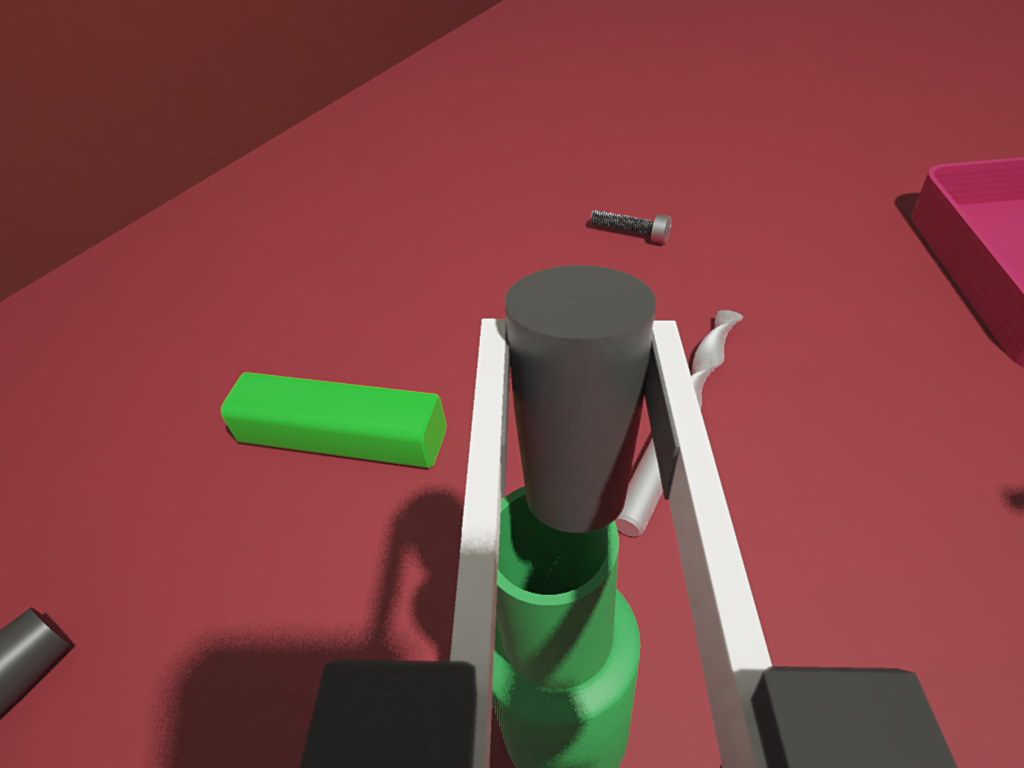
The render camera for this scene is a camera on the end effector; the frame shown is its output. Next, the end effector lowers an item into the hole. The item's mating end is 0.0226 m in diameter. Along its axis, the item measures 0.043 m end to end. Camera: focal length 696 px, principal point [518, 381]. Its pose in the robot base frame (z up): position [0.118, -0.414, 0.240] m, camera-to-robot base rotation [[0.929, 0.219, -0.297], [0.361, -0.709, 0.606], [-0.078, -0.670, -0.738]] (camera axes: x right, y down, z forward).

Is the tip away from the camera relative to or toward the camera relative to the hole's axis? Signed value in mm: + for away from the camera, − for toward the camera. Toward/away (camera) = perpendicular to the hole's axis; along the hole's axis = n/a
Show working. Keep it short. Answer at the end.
Tip at [575, 495], hole at [549, 539]
Gap along the axis ≈ 5.6 mm
Pushed straight in, it lands at [576, 510]
Its miss has a component of 27.5 px away from the camera
Scale that way ≈ 4.44 px/mm
Offset = 27.5 / 4.44 = 6.2 mm
Final answer: 6.2

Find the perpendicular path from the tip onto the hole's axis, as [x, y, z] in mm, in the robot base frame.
[-3.0, -7.8, 0.0]

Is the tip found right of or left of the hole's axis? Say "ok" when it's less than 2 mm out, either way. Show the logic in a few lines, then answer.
Tip at [575, 495], hole at [549, 539]
Gap along the axis ≈ 5.6 mm
Pushed straight in, it lands at [576, 510]
Its miss has a component of 28.7 px right
Scale that way ≈ 5.06 px/mm
Offset = 28.7 / 5.06 = 5.7 mm
Final answer: Right

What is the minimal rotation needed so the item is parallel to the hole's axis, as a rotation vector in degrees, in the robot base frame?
[12, 2, 0]

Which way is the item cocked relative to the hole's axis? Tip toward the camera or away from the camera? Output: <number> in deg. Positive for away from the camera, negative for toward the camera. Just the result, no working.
-12

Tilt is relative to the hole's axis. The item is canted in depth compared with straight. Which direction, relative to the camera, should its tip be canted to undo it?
Away from the camera

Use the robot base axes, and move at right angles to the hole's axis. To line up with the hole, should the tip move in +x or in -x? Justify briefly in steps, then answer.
Move right ≈ -5.7 mm, along [0.93, 0.37, 0.00]
Move away from the camera ≈ -6.2 mm, along [-0.37, 0.93, 0.00]
x: -5.7 × 0.93 + -6.2 × -0.37 = -3.0 mm
Final answer: -x

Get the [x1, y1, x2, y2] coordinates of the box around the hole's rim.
[490, 489, 608, 595]

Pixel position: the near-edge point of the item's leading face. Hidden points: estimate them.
[579, 532]

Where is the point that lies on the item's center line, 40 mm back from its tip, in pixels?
[579, 317]

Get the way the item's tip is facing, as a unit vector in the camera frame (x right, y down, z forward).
[0.03, 0.81, 0.58]

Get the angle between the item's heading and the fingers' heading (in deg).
94°

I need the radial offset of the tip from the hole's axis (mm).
8.4 mm
